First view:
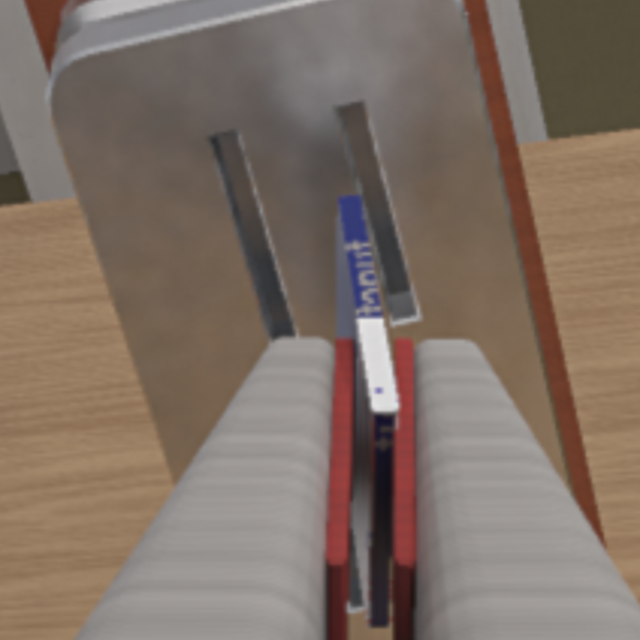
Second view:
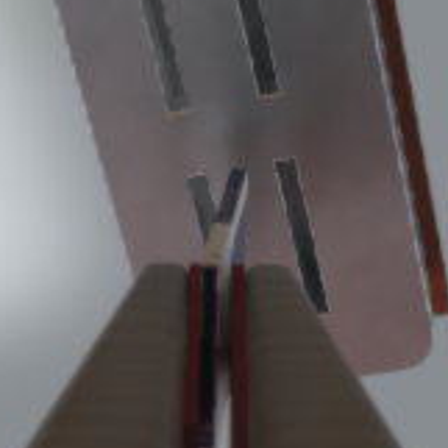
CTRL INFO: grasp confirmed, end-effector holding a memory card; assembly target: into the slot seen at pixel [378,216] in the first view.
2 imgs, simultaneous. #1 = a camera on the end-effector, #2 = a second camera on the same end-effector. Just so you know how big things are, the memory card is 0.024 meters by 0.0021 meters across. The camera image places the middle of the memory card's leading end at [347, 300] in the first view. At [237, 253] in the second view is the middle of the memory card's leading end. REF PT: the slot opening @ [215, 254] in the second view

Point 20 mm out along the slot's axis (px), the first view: [391, 319]
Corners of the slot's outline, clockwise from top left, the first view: [336, 109], [363, 103], [418, 317], [393, 323]
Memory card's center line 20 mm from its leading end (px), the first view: [368, 432]
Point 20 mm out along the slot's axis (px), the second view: [204, 328]
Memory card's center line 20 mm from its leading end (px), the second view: [220, 316]
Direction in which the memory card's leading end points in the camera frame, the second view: [0.11, -0.34, 0.94]
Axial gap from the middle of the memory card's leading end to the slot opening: 8 mm
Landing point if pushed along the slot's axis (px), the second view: [240, 225]
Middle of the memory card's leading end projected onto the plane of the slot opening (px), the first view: [343, 259]
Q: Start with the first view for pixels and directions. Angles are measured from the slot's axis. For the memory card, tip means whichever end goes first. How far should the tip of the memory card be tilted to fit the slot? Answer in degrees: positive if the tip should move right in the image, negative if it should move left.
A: +2°
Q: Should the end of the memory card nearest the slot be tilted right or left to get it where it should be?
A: right
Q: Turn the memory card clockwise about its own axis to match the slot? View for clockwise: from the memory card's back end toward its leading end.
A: No
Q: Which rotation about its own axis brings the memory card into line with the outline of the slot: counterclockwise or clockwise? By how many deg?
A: 14° counterclockwise
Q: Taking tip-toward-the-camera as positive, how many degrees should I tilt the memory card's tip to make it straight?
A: -6 degrees
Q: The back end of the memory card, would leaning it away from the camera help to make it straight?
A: No
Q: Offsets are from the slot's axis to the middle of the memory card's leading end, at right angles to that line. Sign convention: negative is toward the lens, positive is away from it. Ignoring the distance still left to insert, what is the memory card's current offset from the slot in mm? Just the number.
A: 4
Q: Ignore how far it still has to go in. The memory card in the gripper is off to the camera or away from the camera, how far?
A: Away from the camera, 4 mm.
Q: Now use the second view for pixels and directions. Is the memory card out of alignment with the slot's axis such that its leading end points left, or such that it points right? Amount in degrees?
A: 3° right
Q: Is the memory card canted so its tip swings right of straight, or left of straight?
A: Right
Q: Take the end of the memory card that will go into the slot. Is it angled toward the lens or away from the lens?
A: Away from the lens
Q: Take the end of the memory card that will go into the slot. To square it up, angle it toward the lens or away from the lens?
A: Toward the lens
